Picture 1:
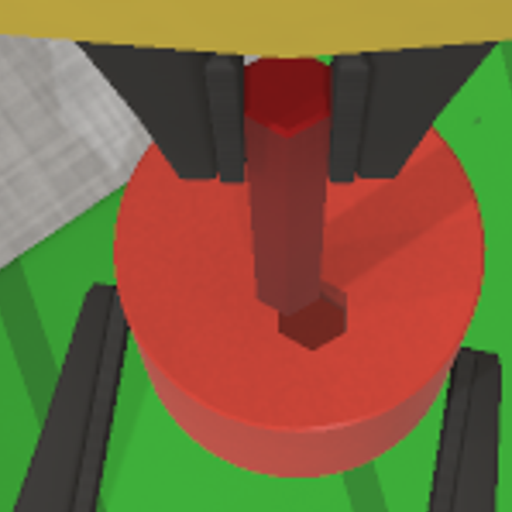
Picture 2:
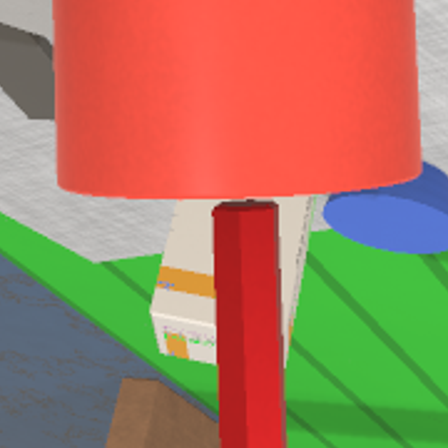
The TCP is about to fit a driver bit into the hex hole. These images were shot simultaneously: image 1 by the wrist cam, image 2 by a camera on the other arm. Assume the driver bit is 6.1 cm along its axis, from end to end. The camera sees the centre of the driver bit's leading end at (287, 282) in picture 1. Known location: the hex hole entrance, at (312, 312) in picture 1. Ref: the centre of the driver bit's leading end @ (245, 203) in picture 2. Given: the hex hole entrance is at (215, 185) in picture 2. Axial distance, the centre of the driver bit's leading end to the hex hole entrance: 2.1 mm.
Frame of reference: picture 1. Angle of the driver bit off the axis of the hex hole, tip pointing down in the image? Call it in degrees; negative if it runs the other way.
0

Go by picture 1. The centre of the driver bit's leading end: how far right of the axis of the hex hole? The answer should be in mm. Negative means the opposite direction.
-3

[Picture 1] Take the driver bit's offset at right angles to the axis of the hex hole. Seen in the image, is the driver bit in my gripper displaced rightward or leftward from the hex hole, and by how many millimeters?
Leftward, 3 mm

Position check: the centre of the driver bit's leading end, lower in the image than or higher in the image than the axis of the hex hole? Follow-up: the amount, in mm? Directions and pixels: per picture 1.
3 mm higher

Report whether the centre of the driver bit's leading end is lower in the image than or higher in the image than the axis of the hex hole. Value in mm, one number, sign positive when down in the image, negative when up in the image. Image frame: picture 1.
-3
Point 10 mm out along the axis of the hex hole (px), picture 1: (313, 290)
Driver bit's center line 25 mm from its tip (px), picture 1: (287, 219)
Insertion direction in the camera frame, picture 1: [-0.01, 0.29, 0.96]
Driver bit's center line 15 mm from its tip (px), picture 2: (250, 348)
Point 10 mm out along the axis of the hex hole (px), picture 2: (219, 284)
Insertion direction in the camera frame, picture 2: [-0.03, -1.00, 0.09]
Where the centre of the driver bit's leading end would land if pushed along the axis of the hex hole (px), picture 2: (244, 182)
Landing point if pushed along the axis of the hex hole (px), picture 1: (287, 287)
